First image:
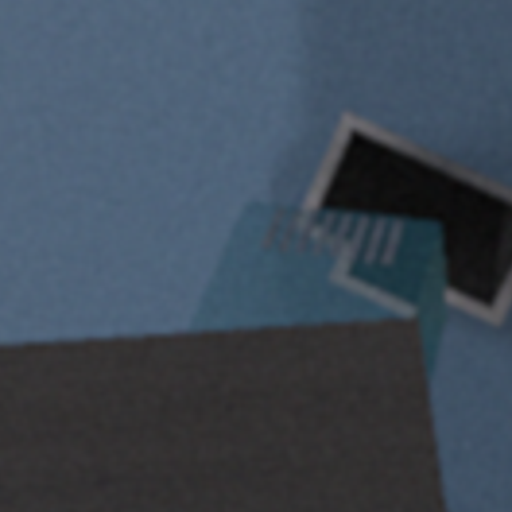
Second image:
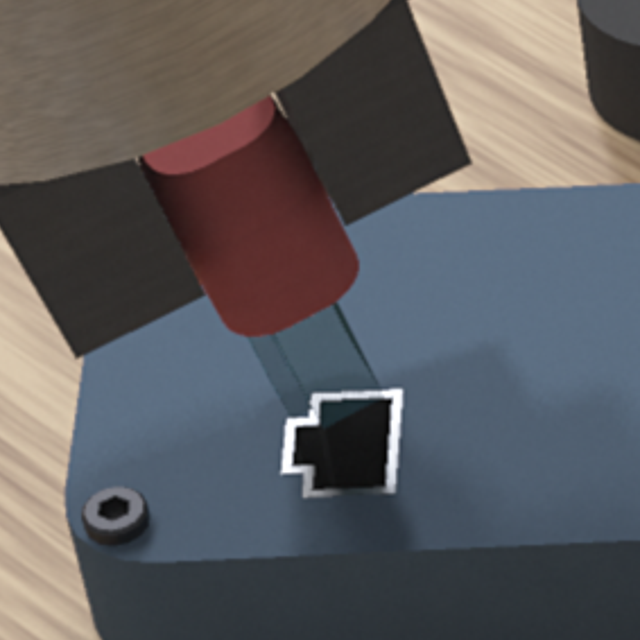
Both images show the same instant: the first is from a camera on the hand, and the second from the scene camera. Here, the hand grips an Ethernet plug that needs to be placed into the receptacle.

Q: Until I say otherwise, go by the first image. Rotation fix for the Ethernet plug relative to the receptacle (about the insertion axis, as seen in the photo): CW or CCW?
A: CW
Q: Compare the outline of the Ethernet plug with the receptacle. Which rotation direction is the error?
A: Counterclockwise
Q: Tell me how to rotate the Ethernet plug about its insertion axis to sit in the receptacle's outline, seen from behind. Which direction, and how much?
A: Clockwise, 24.6 degrees
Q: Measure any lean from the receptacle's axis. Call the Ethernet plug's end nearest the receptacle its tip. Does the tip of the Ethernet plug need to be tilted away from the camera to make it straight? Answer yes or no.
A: yes
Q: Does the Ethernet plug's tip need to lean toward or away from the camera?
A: It needs to lean away from the camera.
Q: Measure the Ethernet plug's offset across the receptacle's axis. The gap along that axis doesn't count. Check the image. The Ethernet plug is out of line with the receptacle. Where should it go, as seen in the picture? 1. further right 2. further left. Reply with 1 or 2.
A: 1
